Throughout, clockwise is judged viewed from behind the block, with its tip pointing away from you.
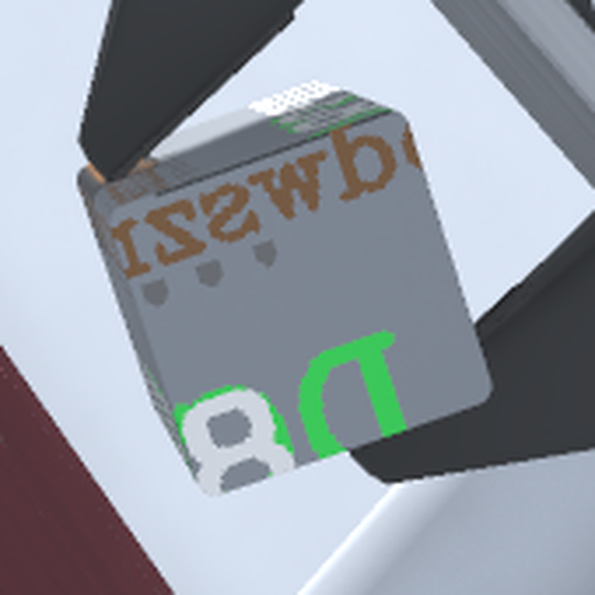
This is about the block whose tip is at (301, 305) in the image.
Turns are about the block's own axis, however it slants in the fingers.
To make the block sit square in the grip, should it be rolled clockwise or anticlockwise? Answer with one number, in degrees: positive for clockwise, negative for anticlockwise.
+22.6
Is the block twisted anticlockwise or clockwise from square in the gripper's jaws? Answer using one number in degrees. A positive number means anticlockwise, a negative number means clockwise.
+22.6
